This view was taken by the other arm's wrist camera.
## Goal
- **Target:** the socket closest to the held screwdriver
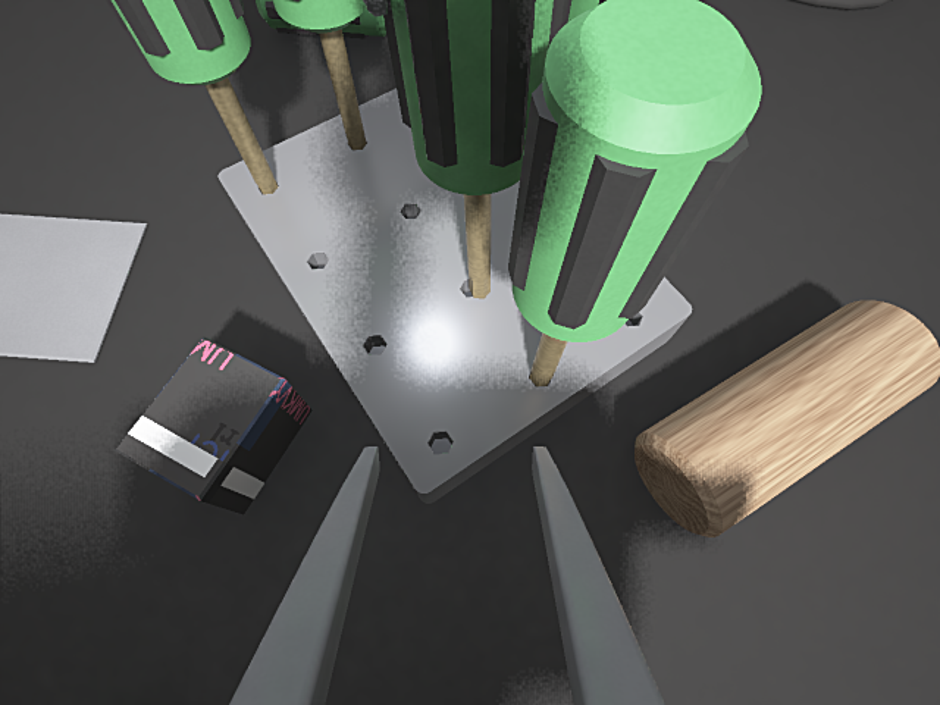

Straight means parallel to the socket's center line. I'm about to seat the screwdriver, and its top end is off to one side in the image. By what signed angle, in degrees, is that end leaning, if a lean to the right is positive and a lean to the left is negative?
-2.3°

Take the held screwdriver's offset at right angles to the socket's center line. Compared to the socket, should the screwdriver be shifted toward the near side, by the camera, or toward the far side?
Toward the far side, 2 mm.

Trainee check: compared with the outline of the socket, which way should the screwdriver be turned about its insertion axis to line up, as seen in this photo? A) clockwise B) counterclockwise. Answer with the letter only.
B

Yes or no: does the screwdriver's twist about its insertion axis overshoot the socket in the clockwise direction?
Yes

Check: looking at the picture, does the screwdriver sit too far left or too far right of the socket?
Too far right

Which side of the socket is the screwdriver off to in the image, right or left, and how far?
Right, 2 mm

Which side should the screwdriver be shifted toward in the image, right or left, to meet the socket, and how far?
Left, 2 mm
